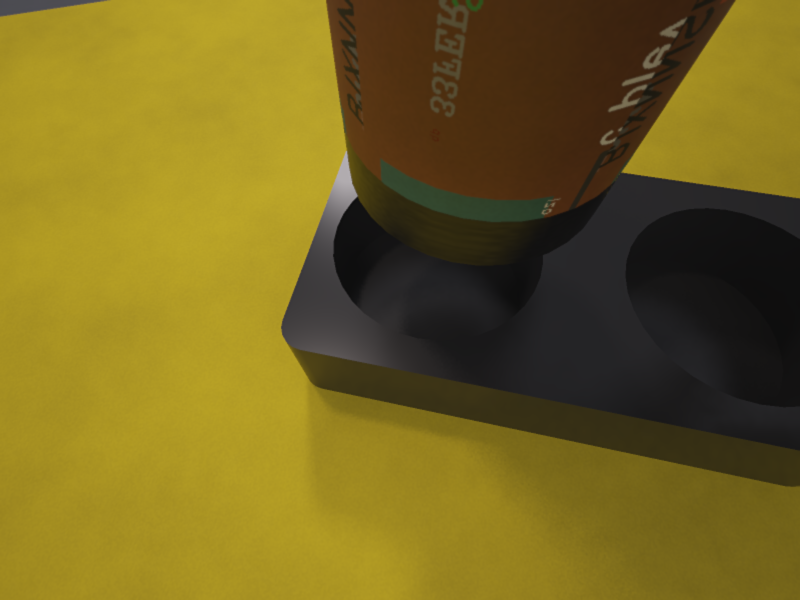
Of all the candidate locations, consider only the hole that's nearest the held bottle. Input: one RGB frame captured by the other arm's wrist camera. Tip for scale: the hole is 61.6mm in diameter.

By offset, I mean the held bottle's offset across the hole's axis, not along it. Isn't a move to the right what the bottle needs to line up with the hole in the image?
No
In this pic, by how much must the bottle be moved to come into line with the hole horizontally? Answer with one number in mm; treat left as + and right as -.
+6 mm
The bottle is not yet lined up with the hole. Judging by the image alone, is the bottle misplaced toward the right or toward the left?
Toward the right
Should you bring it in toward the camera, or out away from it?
In toward the camera
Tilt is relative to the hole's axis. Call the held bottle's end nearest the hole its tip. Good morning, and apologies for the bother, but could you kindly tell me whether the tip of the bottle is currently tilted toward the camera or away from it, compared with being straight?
Away
